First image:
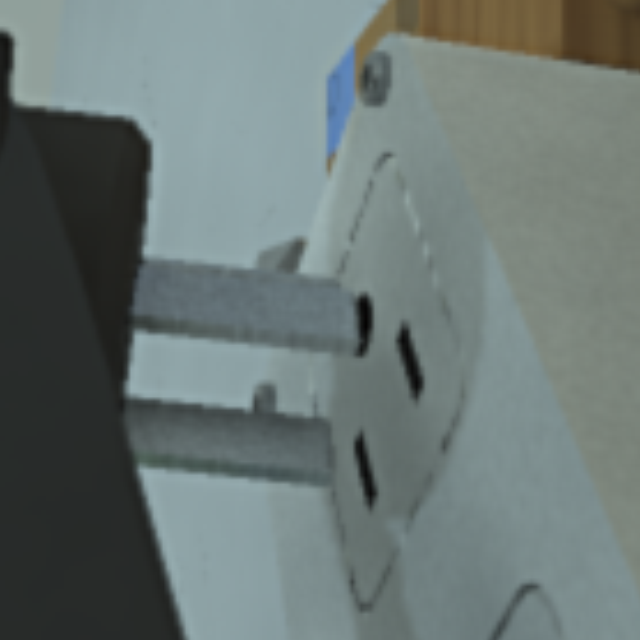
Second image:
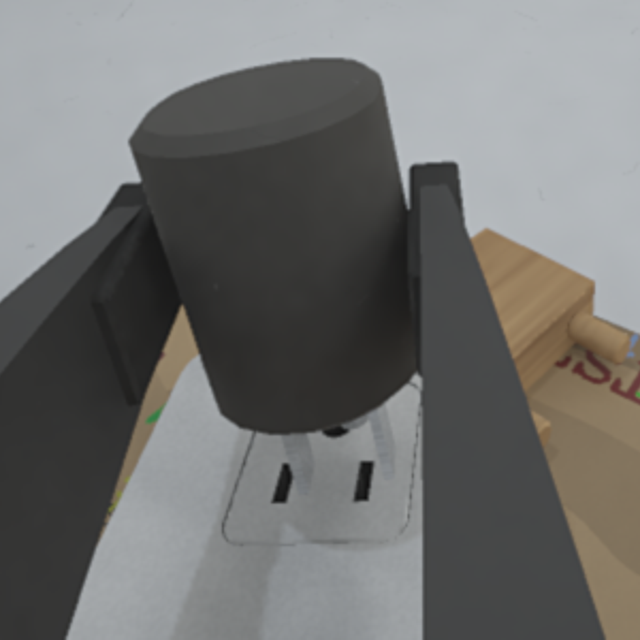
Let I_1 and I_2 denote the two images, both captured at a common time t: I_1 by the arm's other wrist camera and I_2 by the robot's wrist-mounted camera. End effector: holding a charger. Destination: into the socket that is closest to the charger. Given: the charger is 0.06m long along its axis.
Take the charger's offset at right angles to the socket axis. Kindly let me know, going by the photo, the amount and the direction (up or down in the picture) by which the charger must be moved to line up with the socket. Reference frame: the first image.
Down, 1.6 mm

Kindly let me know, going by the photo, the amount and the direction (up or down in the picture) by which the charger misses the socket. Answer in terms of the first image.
Up, 1.6 mm

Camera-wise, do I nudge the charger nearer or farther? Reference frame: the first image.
farther

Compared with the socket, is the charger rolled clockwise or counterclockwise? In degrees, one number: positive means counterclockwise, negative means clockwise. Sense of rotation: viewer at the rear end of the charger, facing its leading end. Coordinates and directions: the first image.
+5

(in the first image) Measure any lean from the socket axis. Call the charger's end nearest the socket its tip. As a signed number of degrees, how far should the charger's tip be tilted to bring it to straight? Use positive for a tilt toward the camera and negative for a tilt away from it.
-11°

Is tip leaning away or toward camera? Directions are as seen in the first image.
toward
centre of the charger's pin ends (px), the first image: [341, 349]
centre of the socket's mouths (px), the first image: [374, 372]
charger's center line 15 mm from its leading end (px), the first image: [158, 328]
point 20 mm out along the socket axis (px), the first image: [145, 348]
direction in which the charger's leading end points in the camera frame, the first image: [0.99, 0.12, 0.02]
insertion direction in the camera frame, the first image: [0.97, 0.14, 0.20]
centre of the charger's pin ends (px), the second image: [352, 447]
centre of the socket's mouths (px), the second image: [330, 453]
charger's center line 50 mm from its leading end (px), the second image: [277, 160]
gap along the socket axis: 4.8 mm
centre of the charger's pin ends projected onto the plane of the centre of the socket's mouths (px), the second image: [355, 467]
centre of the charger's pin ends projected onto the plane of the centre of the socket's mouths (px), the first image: [397, 355]
